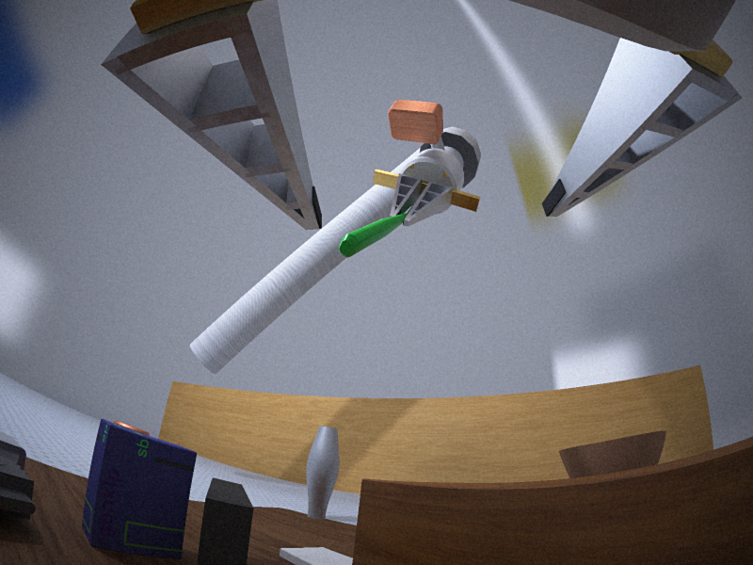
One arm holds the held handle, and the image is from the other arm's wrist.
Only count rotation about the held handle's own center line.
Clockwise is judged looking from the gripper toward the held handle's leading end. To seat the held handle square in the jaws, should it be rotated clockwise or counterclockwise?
clockwise

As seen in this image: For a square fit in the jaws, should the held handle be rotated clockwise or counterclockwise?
counterclockwise

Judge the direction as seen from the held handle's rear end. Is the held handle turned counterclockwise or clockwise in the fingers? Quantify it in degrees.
counterclockwise, 16.8 degrees
